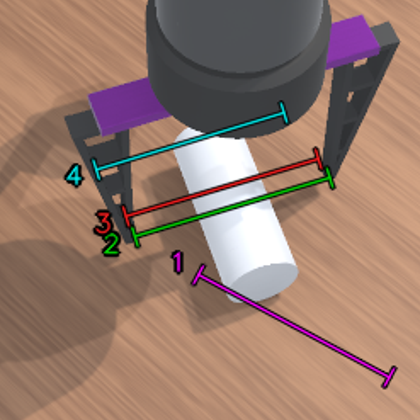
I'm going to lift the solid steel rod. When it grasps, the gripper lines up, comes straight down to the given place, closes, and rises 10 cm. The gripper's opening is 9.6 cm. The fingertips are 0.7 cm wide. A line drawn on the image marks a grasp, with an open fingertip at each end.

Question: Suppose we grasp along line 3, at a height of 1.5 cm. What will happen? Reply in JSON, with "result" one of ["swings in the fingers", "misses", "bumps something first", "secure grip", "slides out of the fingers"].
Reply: {"result": "secure grip"}
